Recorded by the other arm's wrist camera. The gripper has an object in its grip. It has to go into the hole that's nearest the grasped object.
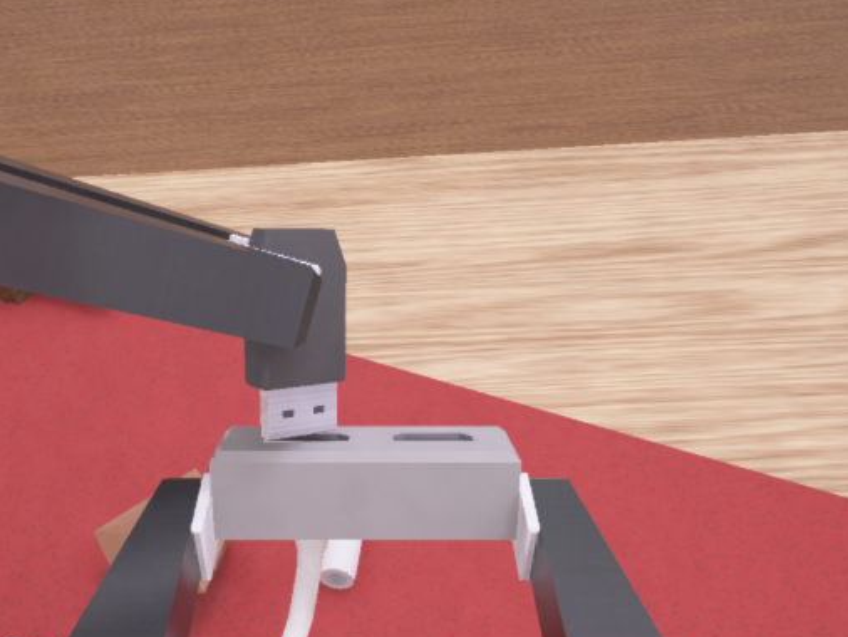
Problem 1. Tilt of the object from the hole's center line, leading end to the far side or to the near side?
near side
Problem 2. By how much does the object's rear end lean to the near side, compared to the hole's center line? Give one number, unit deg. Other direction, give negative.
-3
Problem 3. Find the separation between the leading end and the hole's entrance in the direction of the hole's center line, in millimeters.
2 mm
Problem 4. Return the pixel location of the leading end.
(297, 432)
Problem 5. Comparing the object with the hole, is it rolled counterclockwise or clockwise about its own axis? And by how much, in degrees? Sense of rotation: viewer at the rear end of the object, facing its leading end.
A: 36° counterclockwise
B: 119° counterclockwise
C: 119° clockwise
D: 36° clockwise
A
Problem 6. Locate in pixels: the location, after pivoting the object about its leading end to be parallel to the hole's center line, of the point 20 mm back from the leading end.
(293, 320)
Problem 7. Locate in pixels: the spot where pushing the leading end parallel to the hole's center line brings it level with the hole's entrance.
(297, 441)
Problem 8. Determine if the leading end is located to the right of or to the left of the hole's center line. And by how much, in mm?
left, 2 mm
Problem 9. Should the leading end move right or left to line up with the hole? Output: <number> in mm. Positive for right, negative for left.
2
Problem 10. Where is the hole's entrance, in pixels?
(309, 437)
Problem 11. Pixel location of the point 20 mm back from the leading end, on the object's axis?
(295, 319)
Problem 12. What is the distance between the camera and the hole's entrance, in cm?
15.3 cm
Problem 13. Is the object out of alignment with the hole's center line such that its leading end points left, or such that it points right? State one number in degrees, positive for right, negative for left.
-1
